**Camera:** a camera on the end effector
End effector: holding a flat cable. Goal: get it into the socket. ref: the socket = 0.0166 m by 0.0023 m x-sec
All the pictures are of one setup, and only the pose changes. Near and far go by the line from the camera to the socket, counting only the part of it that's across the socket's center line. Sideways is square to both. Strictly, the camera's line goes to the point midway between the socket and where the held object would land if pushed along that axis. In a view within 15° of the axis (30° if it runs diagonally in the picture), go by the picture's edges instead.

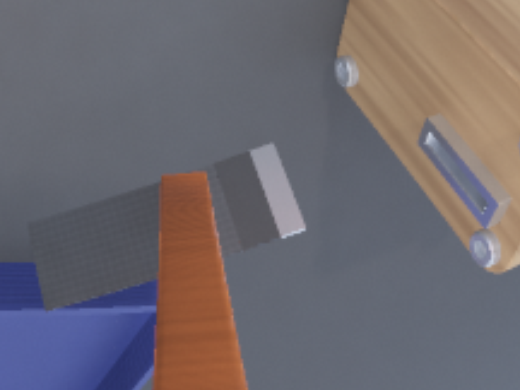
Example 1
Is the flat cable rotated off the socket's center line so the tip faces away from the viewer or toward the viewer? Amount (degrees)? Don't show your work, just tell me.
toward, 19 degrees
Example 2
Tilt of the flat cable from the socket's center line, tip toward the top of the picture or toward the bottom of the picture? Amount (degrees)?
up, 2 degrees
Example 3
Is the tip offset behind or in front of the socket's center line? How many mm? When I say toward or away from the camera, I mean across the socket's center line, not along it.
behind, 4.1 mm
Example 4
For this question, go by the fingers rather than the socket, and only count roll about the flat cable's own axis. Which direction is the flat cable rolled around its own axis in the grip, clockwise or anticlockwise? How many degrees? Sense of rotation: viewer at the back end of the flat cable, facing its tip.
clockwise, 32 degrees

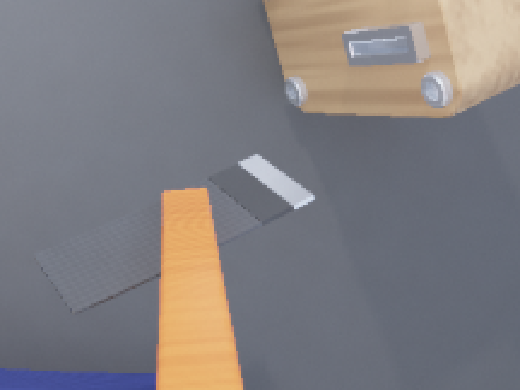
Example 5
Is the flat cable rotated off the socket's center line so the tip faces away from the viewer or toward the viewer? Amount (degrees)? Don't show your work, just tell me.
away, 1 degree
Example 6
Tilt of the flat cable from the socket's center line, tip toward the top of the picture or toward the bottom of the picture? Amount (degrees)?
up, 4 degrees
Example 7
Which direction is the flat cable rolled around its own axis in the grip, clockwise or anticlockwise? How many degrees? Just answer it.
clockwise, 1 degree

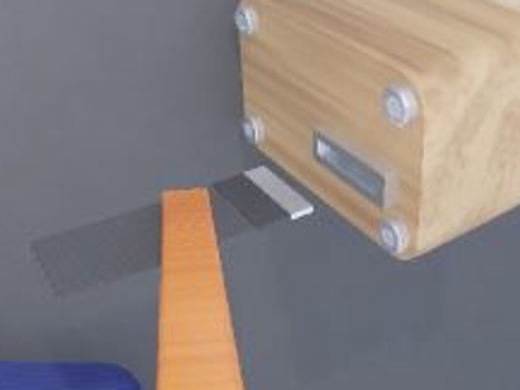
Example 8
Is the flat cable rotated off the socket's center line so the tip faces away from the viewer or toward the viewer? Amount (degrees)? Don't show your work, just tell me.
0 degrees
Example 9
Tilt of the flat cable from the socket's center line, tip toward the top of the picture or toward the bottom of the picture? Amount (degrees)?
0 degrees
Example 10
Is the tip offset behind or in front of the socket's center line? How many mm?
in front, 0.3 mm
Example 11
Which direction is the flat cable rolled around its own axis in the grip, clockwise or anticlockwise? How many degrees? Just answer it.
anticlockwise, 2 degrees

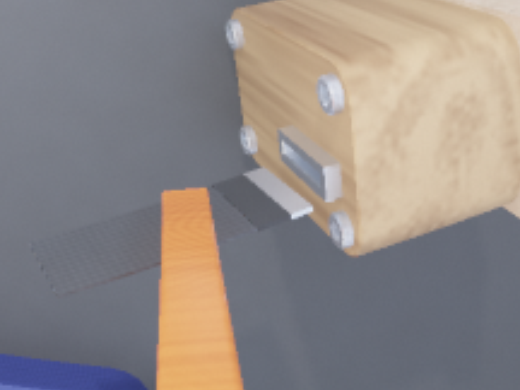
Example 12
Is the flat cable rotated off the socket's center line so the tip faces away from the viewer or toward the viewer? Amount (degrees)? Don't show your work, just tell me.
away, 8 degrees
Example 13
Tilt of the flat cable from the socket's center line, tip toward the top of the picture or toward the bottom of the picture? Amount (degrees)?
up, 4 degrees
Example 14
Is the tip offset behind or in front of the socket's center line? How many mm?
in front, 7.6 mm
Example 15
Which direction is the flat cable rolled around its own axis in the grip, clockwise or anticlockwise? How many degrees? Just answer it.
anticlockwise, 3 degrees

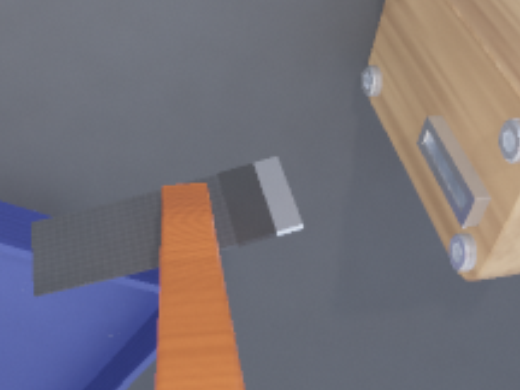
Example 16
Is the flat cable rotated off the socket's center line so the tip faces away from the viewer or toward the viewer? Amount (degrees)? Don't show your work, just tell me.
toward, 13 degrees
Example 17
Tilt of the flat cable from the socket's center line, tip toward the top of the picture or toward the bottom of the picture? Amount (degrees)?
up, 14 degrees
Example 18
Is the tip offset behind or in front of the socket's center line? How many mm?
in front, 0.3 mm
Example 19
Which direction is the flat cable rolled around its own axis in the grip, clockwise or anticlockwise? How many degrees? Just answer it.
clockwise, 12 degrees

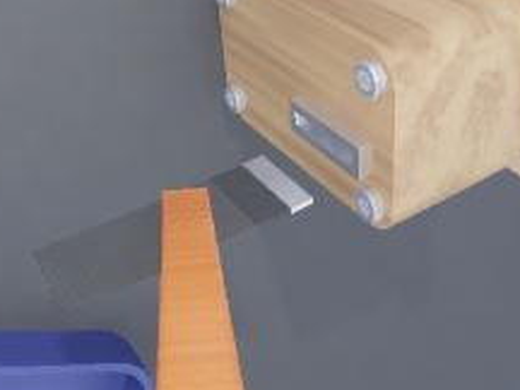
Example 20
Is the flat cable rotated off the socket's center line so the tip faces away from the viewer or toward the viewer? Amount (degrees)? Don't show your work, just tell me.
toward, 1 degree
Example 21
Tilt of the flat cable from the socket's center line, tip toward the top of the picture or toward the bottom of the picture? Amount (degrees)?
up, 2 degrees
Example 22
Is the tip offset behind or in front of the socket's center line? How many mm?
in front, 4.3 mm
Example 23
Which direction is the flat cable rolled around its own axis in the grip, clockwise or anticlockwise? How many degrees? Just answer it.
0 degrees

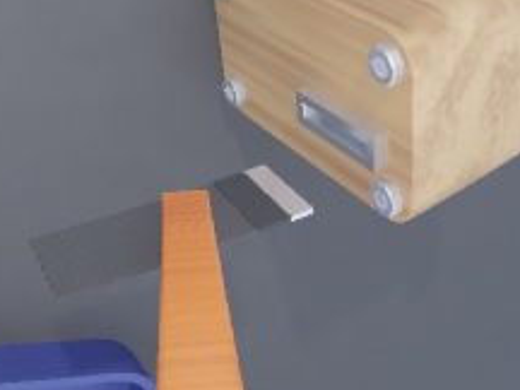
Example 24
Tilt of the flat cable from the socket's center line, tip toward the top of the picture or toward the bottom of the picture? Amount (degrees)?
down, 5 degrees
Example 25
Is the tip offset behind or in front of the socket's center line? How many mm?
behind, 4.2 mm
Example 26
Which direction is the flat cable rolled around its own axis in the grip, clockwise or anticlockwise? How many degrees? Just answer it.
0 degrees

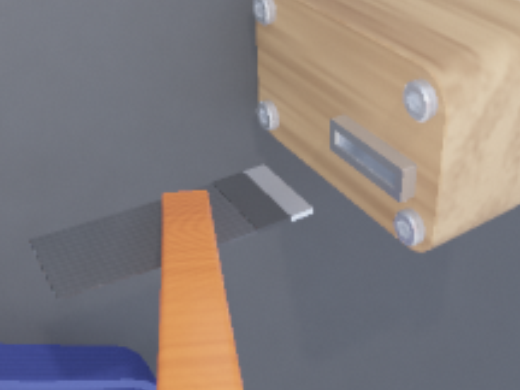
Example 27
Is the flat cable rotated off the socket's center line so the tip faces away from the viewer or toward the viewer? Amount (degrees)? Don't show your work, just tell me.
0 degrees
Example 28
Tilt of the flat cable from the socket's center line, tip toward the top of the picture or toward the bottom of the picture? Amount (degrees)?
0 degrees
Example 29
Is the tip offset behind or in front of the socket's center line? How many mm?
0.0 mm
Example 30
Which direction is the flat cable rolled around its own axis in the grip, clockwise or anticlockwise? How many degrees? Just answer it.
0 degrees
